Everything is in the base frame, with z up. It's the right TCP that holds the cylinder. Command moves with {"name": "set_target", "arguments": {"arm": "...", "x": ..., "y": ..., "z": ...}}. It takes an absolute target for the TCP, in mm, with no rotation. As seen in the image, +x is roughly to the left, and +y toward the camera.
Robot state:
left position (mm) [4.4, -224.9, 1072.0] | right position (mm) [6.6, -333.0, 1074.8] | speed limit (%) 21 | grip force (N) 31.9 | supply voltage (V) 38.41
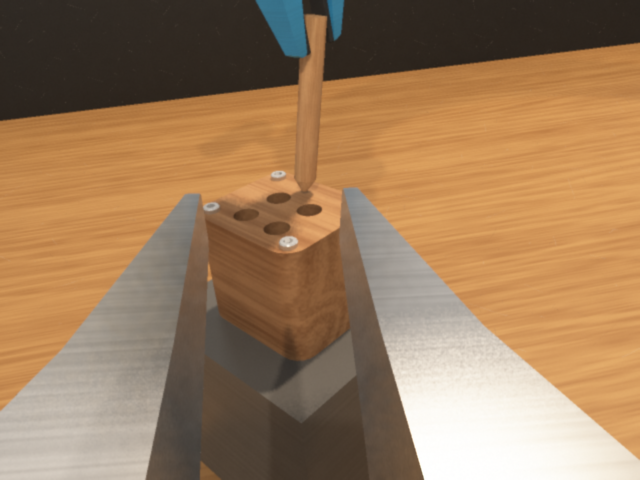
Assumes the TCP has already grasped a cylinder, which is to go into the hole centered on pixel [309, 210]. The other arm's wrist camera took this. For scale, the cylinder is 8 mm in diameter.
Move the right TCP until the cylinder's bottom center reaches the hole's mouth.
{"name": "set_target", "arguments": {"arm": "right", "x": 3.7, "y": -320.1, "z": 1073.5}}

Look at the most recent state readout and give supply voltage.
38.41 V

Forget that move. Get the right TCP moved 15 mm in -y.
{"name": "set_target", "arguments": {"arm": "right", "x": 6.6, "y": -348.0, "z": 1074.8}}
